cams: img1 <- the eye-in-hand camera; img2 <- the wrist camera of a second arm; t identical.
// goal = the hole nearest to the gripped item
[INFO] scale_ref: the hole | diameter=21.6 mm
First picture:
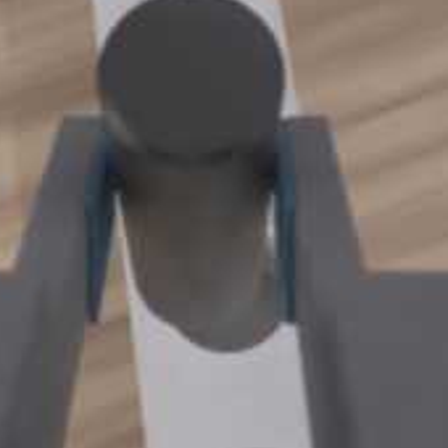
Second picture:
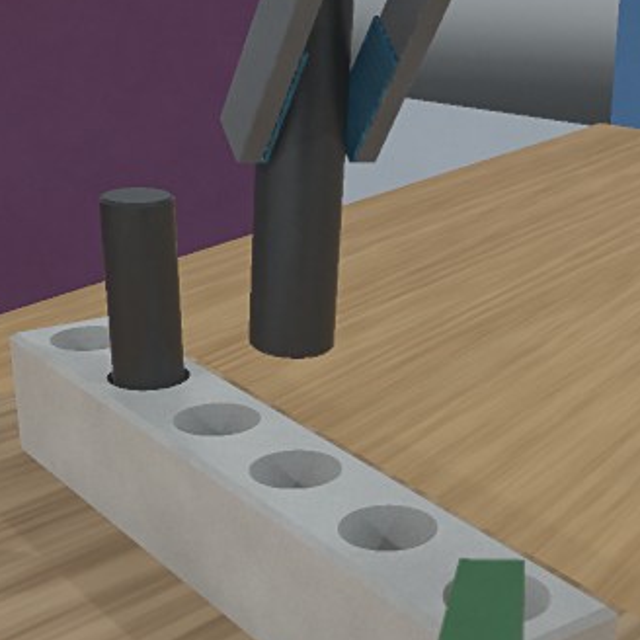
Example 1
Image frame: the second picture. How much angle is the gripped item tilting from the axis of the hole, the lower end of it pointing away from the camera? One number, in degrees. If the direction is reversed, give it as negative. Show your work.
If it were straight, the gripped item would be seen about 70° from end-on
It's seen about 72° from end-on
Its back end leans 72 - 70 = 2° away from the camera, so its lower end points towards the camera
Final answer: -2

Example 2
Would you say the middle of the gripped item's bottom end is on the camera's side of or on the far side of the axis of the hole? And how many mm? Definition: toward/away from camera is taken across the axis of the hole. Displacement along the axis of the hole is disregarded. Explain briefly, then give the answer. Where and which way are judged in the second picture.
The second picture: lower end at x=291, y=346, hole at x=295, y=469
The first picture: lower end at x=197, y=266, hole at x=227, y=285
Let g be the gap along the axis, d the offset away from the second picture's camera, and s the offset to the right in the second picture
s ≈ -0.3 mm
In the second picture it looks 27.2 mm out along the axis: 0.91 g + 0.42 d = 27.2
In the first picture it looks 3.7 mm out along the axis: 0.23 g + 0.76 d - 0.6 s = 3.7
Solving: g = 32.3 mm, d = -5.1 mm
Final answer: 5.1 mm to the camera's side

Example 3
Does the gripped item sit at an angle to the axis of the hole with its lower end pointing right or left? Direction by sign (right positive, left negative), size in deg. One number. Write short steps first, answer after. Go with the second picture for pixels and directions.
Lower end at x=291, y=346
50 mm back along its center line: x=302, y=119
If it were straight, that would be at x=286, y=119
The difference has a component of 16.0 px right
At about 4.92 px/mm, that's 16.0 / 4.92 = 3.3 mm
Its back end leans asin(3.3 / 50) = 4° that way, so its lower end points left
Final answer: -4
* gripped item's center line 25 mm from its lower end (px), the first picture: x=195, y=220
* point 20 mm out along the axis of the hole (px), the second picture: x=294, y=389
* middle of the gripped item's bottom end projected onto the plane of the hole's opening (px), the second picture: x=294, y=478
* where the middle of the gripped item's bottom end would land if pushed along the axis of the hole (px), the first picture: x=213, y=314

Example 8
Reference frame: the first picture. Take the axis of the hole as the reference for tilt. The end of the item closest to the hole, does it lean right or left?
It leans left.
